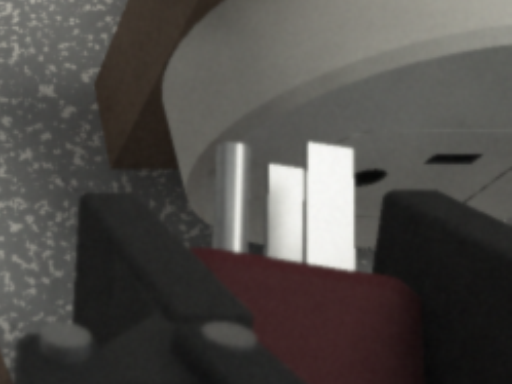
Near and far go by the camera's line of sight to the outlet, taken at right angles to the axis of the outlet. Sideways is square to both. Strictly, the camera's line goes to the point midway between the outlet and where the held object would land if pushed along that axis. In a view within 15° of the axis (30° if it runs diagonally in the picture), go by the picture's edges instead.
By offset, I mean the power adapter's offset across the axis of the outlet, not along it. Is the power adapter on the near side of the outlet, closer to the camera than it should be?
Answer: Yes
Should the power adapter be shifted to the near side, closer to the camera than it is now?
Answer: No
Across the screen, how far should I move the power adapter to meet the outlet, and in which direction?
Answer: 15.9 mm to the right
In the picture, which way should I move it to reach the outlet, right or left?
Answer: right
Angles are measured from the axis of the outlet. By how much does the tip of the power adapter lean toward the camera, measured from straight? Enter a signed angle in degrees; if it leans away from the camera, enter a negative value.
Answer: 7.0°
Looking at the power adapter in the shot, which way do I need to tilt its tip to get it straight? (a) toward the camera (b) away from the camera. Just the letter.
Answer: b
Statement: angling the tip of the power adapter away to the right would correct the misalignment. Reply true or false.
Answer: false
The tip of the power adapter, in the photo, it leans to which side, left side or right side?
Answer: right
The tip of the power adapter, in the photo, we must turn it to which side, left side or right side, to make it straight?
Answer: left
